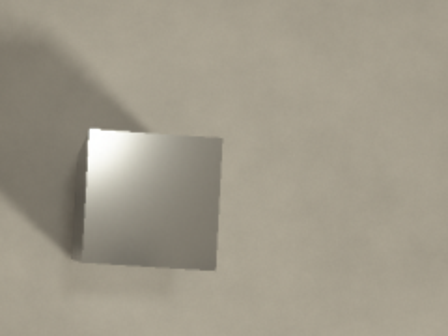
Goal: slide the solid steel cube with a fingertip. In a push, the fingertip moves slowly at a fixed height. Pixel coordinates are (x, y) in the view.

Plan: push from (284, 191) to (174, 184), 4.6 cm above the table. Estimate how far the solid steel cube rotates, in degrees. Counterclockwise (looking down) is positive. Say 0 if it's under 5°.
14

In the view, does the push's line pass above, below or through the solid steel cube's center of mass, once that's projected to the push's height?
Above it

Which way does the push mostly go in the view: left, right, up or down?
left
